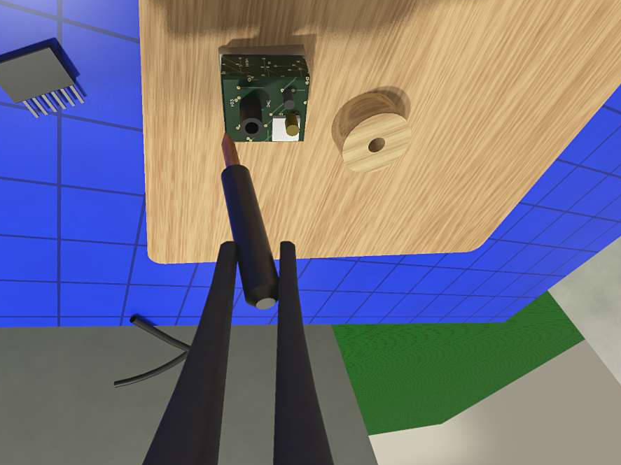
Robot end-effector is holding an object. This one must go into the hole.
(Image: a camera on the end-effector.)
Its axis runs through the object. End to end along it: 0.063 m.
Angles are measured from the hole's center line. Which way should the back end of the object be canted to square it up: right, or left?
It should be canted left.
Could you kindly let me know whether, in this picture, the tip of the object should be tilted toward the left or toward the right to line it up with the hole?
The tip should be tilted toward the right.
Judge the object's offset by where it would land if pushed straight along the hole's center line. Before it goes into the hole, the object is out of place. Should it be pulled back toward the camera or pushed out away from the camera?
Pushed out
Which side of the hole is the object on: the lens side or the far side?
the lens side
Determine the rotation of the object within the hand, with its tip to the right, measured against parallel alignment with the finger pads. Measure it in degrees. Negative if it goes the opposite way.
-14
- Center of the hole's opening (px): (251, 128)
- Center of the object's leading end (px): (225, 132)
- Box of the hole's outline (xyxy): [244, 122, 258, 134]
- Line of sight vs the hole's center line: 34°
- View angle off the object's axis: 34°
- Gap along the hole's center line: 7.7 mm
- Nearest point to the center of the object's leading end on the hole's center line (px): (252, 142)
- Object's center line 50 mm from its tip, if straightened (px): (223, 260)
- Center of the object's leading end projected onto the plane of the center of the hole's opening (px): (225, 119)
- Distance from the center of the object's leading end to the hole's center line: 9.1 mm
